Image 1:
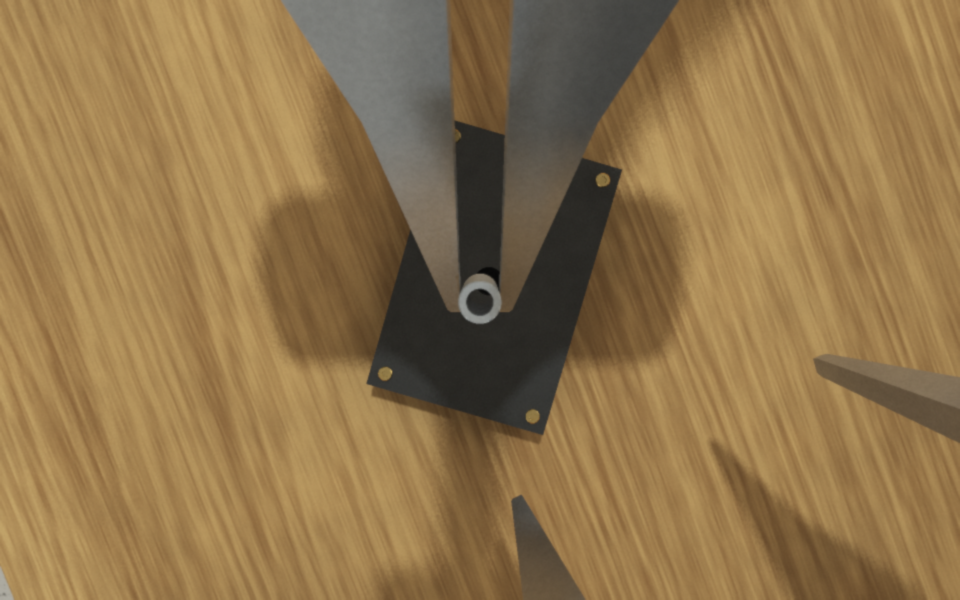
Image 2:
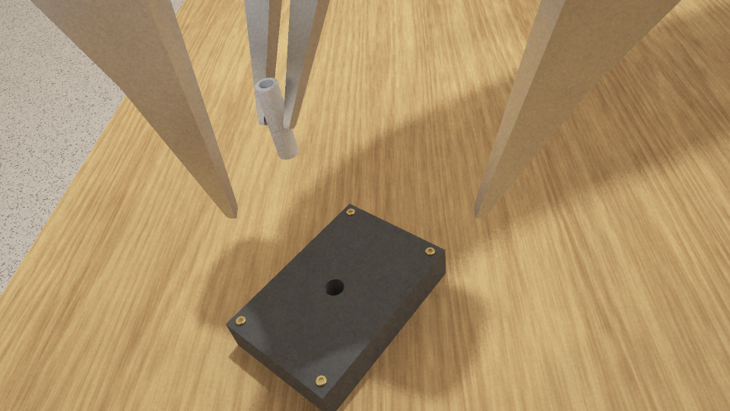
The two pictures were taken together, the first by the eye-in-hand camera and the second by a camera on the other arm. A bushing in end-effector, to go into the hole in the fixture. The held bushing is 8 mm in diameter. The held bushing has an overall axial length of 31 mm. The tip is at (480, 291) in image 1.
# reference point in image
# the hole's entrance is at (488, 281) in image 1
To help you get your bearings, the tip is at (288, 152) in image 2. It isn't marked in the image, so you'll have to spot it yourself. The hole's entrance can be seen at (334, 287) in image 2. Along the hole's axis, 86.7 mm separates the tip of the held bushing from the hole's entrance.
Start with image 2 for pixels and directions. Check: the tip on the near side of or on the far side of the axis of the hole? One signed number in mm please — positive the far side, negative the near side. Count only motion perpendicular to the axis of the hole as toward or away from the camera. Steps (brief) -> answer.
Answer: Tip at (288, 152), hole at (334, 287)
Gap along the axis ≈ 86.7 mm
Pushed straight in, it lands at (328, 286)
Its miss has a component of 2.7 px to the far side
Scale that way ≈ 1.61 px/mm
Offset = 2.7 / 1.61 = 1.7 mm
So: 1.7

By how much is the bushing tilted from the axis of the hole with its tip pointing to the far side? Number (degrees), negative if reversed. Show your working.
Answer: If it were straight, the bushing would be seen about 53° from end-on
It's seen about 52° from end-on
Its back end leans 53 - 52 = 1° to the near side, so its tip points to the far side
So: 1

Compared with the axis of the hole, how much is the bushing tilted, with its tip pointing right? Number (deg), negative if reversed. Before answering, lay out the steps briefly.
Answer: Tip at (288, 152)
30 mm back along its center line: (266, 85)
If it were straight, that would be at (267, 84)
The difference has a component of 1.6 px left
At about 2.97 px/mm, that's 1.6 / 2.97 = 0.5 mm
Its back end leans asin(0.5 / 30) = 1° that way, so its tip points right
So: 1

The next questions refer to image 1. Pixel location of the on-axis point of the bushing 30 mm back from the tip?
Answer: (479, 302)

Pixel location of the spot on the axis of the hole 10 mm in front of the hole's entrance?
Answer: (489, 281)

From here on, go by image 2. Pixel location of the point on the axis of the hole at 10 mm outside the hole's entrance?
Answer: (330, 275)

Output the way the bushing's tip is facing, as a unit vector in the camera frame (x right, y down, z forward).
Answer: [0.15, 0.68, 0.72]

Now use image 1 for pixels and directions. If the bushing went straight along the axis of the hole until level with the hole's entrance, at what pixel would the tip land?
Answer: (480, 281)

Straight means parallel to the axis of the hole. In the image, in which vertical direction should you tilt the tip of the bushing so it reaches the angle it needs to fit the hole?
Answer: Down

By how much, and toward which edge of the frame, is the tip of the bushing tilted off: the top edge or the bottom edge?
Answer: 2° toward the top edge
